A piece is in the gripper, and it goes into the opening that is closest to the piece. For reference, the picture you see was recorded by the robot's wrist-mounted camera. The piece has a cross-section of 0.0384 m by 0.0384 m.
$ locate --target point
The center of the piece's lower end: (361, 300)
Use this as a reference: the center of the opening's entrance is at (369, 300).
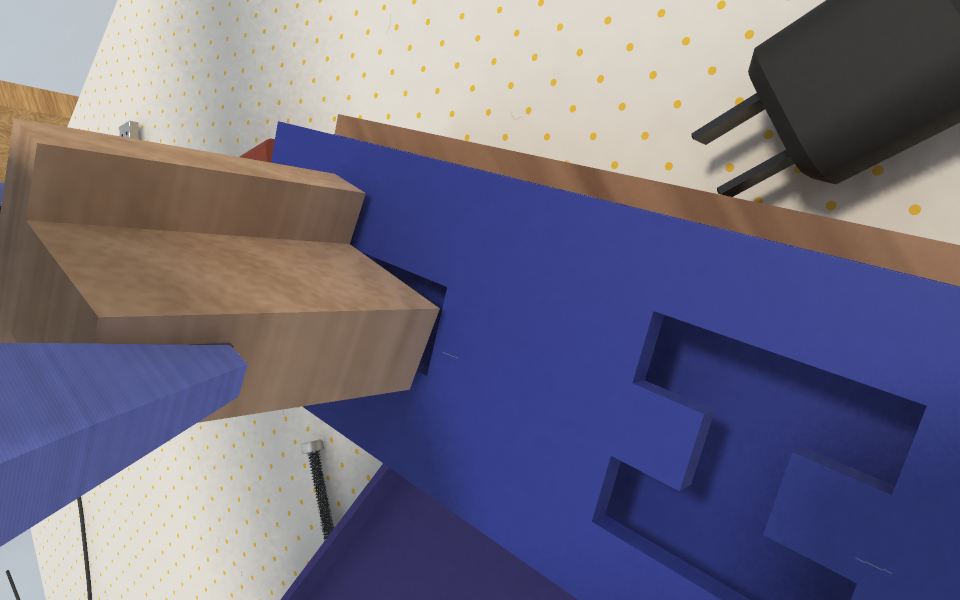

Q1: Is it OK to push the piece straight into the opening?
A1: No. Roll the piece 10 deg counterclockwise, as seen from its back end. Then slide it straight in.
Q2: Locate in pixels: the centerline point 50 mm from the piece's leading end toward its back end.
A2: (78, 303)
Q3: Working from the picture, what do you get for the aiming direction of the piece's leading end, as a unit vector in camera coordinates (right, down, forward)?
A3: [0.64, -0.01, 0.77]
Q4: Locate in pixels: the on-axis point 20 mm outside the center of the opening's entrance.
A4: (280, 300)
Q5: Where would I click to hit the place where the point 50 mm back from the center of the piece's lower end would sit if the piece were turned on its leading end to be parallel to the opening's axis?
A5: (78, 303)
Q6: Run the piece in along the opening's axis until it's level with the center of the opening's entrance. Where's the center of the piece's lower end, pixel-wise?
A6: (368, 300)
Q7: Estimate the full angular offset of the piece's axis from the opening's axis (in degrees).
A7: 0 deg
